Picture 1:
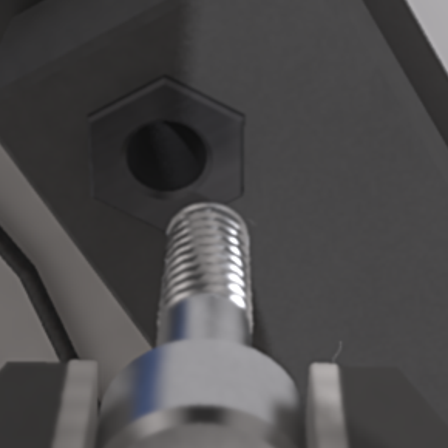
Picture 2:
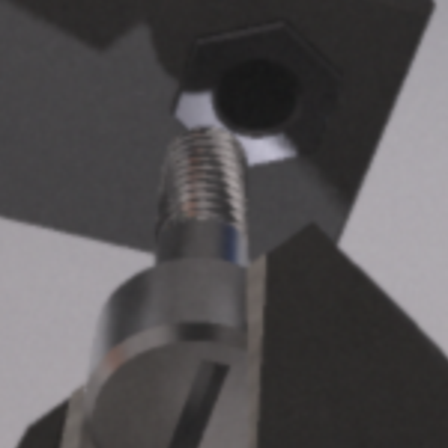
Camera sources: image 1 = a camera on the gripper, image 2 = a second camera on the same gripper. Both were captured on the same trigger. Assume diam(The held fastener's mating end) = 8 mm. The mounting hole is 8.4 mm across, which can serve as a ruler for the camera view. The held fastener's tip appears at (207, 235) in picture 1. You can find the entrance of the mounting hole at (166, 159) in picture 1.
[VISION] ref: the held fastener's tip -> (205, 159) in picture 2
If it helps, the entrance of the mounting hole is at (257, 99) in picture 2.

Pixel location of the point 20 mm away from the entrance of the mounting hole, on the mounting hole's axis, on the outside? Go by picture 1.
(152, 291)
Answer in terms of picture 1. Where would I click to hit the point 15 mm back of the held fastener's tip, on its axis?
(204, 350)
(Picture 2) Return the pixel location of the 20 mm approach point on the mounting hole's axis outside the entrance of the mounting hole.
(261, 226)
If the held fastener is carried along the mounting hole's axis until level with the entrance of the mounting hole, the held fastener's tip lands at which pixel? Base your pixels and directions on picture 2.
(208, 108)
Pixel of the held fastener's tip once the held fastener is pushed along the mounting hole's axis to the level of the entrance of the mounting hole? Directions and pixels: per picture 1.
(209, 182)
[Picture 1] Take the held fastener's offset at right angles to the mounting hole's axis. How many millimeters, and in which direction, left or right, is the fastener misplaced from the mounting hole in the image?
4.6 mm, right
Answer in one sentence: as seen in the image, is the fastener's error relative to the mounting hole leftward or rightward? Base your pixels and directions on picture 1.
Its error is rightward.
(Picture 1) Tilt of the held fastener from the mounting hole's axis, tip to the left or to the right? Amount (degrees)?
0.1° left
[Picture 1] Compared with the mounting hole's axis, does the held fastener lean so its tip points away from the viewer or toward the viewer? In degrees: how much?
0.4° away
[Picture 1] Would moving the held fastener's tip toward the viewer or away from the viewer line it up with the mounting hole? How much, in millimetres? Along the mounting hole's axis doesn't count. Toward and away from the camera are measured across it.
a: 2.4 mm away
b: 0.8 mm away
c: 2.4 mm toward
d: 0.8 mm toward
c
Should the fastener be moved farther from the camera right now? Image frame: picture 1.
No
